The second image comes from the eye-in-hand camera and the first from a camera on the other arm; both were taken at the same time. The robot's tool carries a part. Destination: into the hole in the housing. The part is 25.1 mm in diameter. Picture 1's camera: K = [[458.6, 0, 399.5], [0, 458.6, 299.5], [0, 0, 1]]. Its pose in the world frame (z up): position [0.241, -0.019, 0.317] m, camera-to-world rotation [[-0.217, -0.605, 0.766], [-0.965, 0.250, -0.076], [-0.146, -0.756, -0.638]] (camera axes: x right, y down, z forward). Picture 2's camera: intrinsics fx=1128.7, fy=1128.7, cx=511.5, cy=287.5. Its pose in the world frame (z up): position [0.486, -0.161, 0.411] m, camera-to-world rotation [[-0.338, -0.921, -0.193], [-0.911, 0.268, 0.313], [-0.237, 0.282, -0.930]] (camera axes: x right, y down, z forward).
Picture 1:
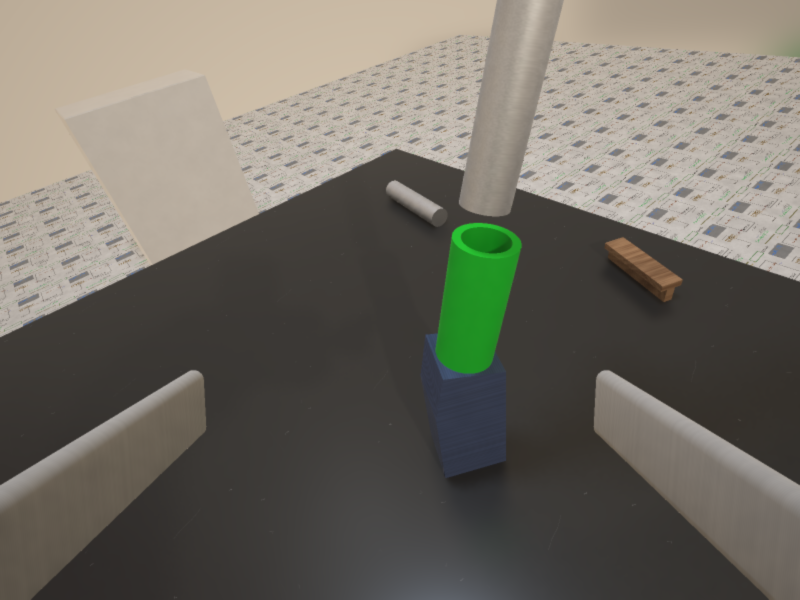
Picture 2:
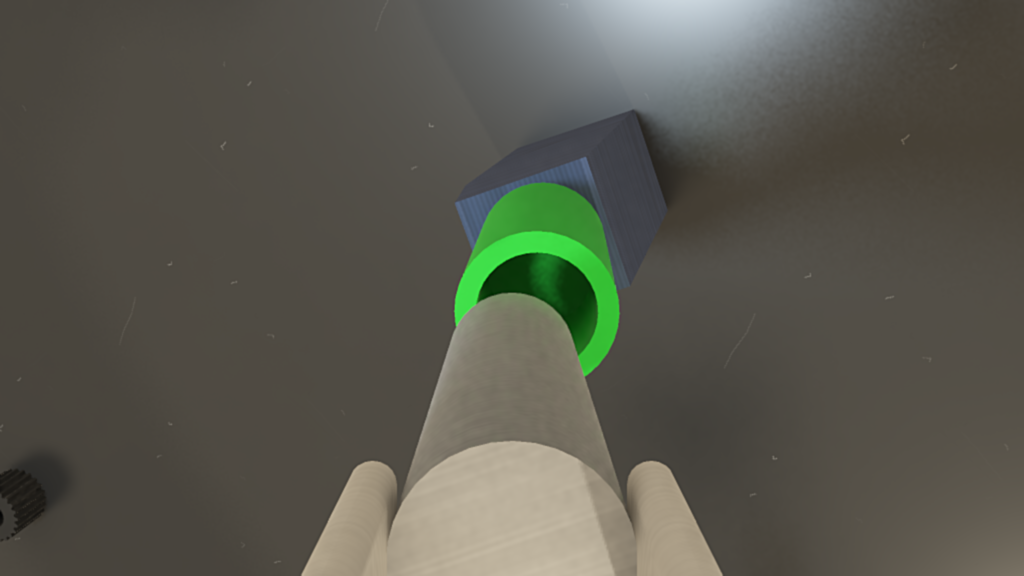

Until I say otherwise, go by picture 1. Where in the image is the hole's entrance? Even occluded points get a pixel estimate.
(486, 239)
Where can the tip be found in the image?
(484, 206)
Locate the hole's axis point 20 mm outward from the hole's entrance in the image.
(493, 204)
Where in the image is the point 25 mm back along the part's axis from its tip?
(496, 154)
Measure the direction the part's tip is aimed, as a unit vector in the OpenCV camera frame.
[-0.11, 0.84, 0.53]
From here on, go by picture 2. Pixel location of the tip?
(511, 354)
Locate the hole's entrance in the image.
(536, 312)
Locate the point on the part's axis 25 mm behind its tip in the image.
(511, 379)
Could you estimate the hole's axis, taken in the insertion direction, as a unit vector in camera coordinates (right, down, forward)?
[0.04, -0.22, 0.97]
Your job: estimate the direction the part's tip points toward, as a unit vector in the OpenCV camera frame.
[0.00, -0.12, 0.99]
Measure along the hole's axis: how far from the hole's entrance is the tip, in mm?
20.1 mm
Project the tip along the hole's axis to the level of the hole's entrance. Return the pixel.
(515, 329)
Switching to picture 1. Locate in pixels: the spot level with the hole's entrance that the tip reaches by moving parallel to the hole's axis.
(477, 242)
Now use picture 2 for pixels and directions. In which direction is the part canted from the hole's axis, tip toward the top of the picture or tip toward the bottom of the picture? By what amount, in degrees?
down, 6 degrees
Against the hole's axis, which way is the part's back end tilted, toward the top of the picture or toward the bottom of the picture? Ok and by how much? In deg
up, 6 degrees
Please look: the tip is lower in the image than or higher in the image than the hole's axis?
lower
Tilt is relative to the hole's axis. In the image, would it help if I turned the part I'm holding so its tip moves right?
Yes
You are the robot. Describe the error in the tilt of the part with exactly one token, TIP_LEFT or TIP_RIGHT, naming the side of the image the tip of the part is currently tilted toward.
TIP_LEFT
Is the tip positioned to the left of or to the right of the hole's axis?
left
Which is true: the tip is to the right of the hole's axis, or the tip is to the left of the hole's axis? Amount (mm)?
left, 4.5 mm
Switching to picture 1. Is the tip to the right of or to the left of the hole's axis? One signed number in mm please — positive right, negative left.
-4.1
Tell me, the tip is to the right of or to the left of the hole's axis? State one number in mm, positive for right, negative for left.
-4.1
